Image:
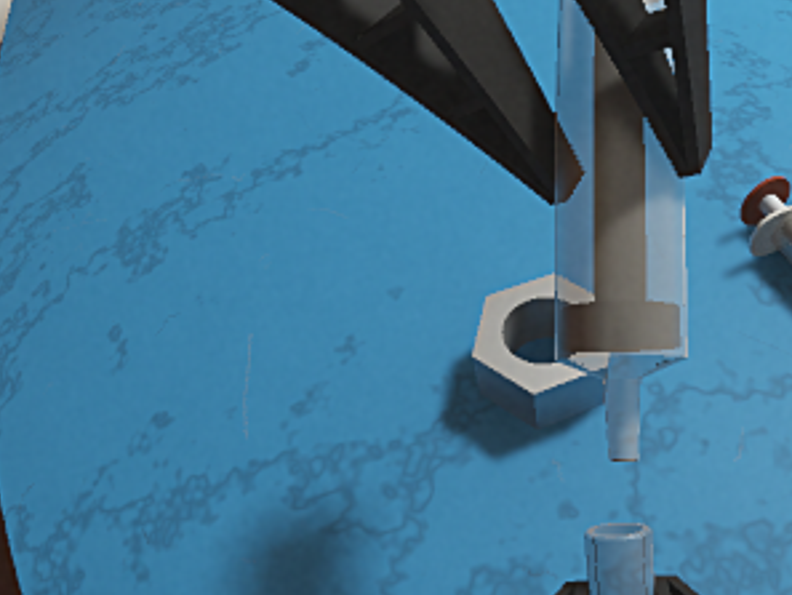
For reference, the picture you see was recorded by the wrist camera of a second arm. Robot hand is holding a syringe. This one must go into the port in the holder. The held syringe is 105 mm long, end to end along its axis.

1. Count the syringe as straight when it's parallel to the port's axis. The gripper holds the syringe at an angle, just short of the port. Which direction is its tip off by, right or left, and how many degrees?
Left, 1.6 degrees

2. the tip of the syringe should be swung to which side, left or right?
right

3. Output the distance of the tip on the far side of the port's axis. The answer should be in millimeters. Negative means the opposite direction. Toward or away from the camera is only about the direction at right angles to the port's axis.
1

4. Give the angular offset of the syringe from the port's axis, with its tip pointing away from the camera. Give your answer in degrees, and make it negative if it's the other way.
-1.4

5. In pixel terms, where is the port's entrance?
(617, 529)

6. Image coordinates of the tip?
(623, 460)

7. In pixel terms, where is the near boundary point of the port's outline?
(618, 535)

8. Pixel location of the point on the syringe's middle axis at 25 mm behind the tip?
(620, 294)

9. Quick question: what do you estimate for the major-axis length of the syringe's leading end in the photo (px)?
30

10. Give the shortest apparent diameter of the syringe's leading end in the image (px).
3

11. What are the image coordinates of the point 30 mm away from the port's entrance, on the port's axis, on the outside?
(607, 328)

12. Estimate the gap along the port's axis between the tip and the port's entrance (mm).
10

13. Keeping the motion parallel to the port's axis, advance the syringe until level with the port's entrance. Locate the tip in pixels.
(627, 526)

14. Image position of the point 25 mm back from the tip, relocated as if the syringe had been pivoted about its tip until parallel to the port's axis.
(615, 293)
